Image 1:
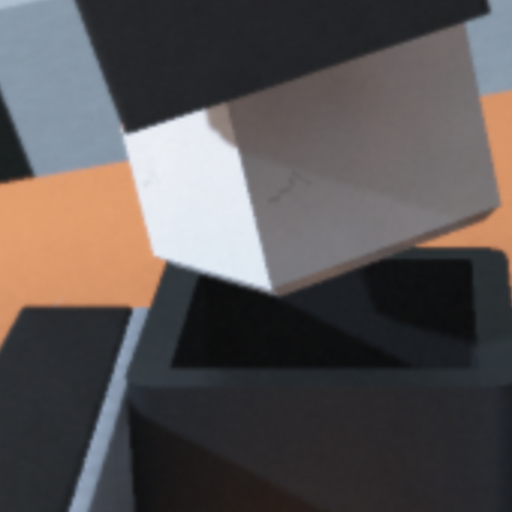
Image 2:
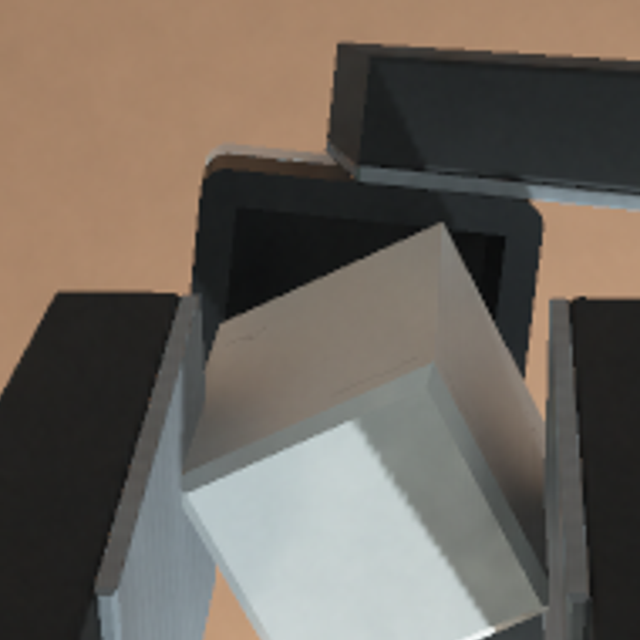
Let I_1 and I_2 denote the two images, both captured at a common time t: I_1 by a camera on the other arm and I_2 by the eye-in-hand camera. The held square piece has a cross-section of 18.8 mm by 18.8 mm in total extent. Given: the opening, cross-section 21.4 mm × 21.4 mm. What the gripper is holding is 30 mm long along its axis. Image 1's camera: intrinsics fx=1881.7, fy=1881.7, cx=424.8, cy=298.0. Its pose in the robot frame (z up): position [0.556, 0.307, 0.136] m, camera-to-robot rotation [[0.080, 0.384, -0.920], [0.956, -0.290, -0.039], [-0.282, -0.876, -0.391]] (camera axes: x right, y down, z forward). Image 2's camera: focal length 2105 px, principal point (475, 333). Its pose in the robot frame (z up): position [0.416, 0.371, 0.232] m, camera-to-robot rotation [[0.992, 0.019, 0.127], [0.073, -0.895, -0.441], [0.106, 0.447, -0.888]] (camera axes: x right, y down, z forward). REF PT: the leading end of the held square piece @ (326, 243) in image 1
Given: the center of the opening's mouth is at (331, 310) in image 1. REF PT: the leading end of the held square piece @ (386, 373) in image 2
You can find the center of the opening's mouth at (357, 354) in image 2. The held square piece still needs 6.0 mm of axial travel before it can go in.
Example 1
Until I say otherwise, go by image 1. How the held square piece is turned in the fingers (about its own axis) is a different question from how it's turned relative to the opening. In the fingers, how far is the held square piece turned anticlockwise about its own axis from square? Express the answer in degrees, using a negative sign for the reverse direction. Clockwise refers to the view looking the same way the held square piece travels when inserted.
26
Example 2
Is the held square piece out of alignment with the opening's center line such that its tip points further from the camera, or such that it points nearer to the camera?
Nearer
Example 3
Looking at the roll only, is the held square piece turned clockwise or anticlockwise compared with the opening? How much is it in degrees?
33° anticlockwise
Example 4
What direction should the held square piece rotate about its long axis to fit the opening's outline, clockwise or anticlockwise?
Clockwise
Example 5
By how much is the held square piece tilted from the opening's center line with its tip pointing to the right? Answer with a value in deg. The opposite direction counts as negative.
11
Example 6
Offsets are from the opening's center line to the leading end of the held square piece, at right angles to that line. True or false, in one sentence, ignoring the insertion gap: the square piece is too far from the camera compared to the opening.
False, it is not too far from the camera.
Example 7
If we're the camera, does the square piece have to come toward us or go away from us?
away from us
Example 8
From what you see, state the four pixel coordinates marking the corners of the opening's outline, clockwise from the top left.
(203, 259), (471, 259), (478, 368), (169, 368)
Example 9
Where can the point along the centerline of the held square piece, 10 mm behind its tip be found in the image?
(295, 109)
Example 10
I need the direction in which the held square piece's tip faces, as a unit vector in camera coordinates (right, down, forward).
[0.20, 0.94, 0.28]
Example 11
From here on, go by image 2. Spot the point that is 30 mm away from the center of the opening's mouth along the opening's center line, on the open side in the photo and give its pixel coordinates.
(381, 438)
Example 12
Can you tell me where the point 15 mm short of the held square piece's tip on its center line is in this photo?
(377, 453)
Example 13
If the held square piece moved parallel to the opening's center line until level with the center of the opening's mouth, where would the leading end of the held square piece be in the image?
(381, 358)
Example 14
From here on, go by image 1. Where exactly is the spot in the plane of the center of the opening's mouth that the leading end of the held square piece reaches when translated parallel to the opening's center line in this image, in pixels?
(327, 320)
